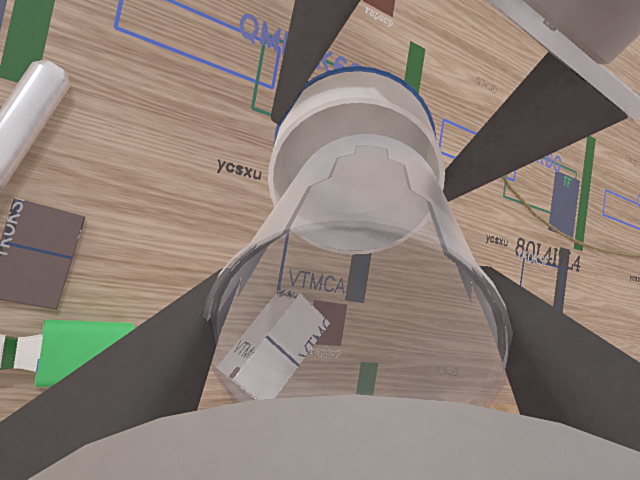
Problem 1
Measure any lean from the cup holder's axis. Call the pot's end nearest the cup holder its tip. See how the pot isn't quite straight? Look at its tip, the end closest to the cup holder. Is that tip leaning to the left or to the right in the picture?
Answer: Right
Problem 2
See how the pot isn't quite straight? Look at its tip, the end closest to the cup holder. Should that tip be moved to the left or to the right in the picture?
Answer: Left
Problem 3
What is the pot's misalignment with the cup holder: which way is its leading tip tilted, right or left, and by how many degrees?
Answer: Right, 4 degrees
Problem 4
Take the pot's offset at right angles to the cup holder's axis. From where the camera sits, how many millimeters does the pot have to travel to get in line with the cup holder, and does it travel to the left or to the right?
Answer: 3.0 mm, to the left
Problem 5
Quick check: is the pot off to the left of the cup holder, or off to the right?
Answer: It's off to the right.
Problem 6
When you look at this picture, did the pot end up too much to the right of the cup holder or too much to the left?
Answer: right
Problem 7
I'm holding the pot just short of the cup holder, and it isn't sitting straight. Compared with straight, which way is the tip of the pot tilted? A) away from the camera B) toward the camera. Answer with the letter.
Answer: A
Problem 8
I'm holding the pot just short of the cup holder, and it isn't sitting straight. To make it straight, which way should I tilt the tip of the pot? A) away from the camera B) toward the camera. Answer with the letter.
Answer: B
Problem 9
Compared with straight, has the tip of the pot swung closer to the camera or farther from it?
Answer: farther
